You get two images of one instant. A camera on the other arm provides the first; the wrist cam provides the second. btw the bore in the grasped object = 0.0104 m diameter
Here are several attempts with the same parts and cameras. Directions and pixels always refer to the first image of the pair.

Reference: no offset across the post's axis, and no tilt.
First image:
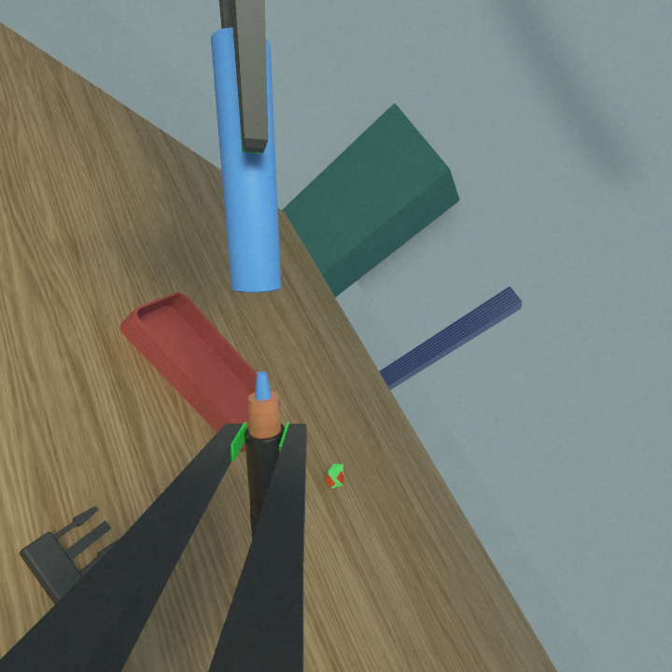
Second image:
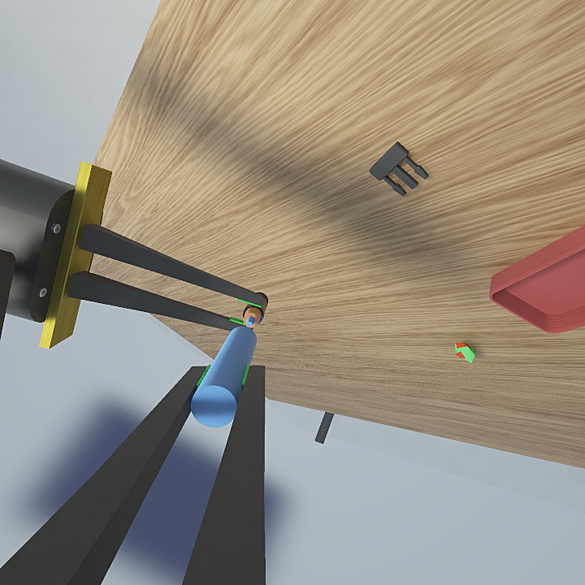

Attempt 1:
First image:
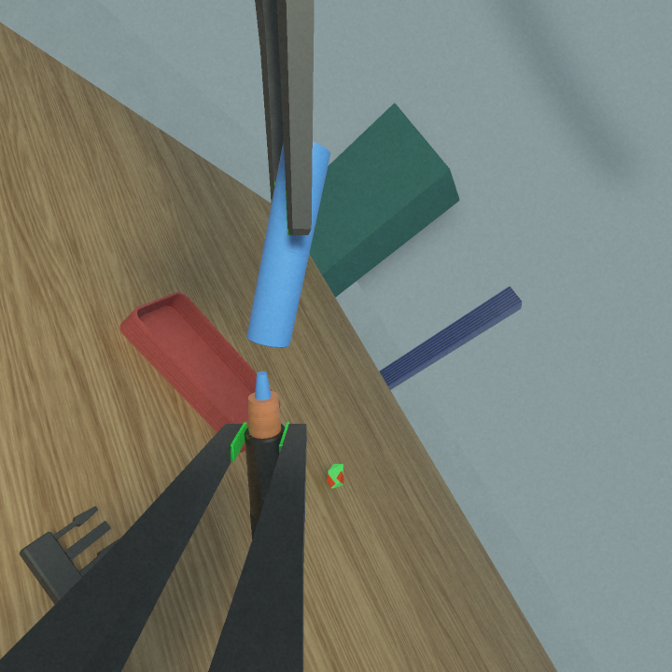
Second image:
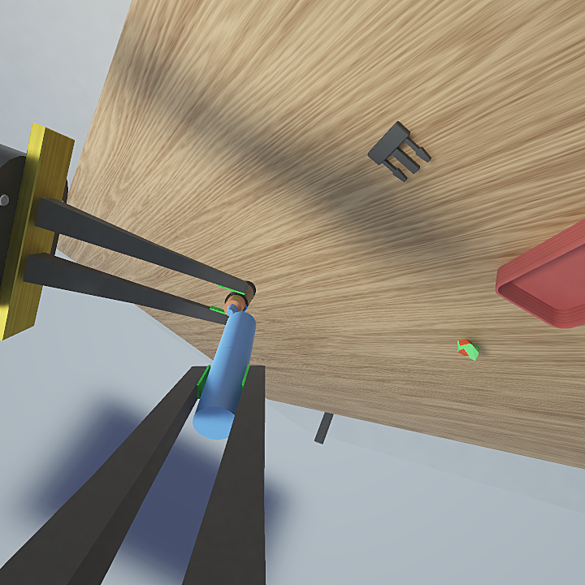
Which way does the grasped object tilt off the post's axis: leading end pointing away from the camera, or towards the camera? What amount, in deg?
towards, 2.1°

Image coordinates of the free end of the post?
(261, 373)

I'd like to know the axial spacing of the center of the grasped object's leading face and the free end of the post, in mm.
7.7 mm

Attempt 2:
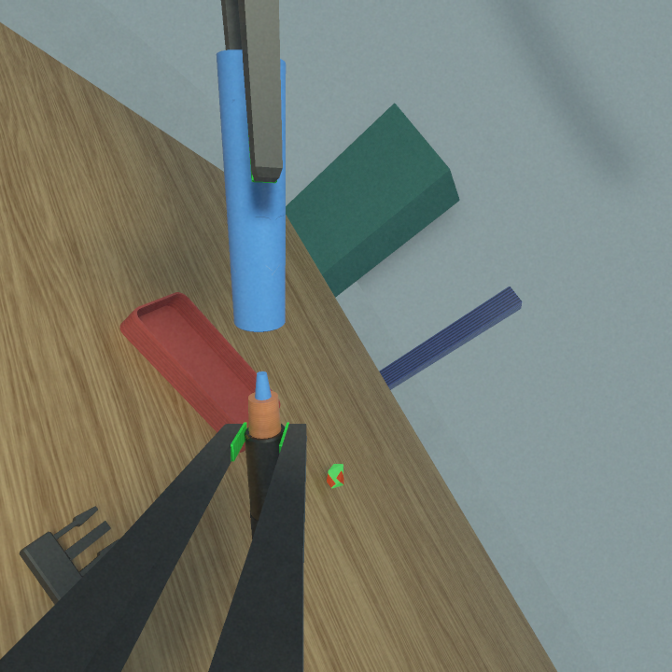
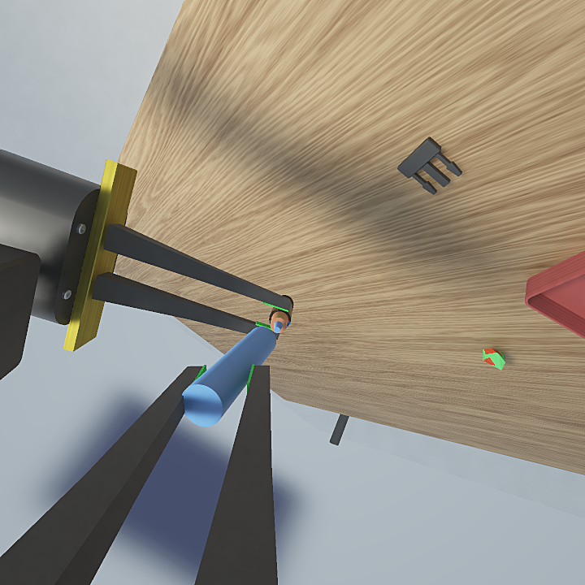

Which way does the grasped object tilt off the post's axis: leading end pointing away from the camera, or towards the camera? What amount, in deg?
away, 10.4°

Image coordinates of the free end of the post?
(261, 373)

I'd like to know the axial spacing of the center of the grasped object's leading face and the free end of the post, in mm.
17.1 mm

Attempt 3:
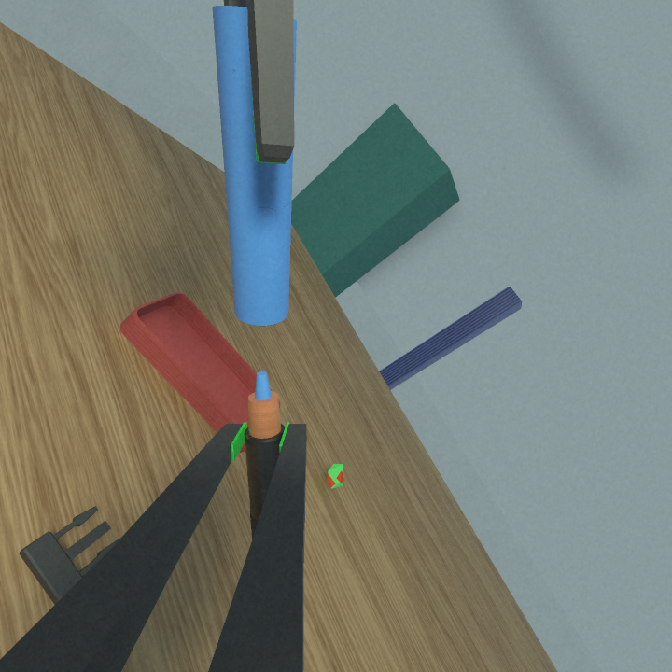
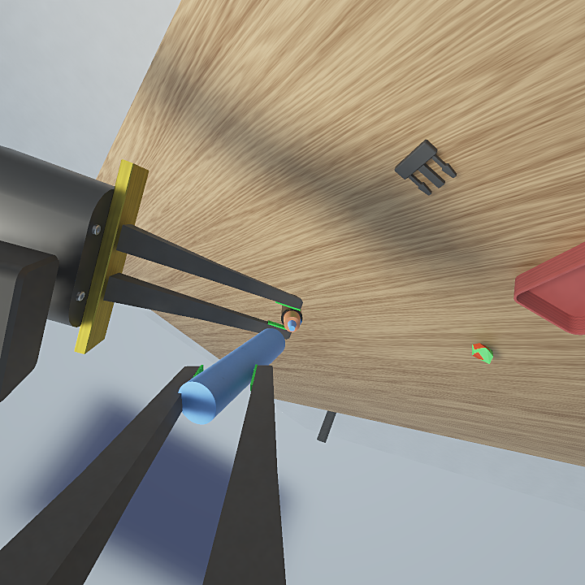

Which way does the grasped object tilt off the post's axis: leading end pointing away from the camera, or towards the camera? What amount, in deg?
away, 19.8°

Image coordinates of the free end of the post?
(261, 373)

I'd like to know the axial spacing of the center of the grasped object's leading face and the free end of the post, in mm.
20.8 mm
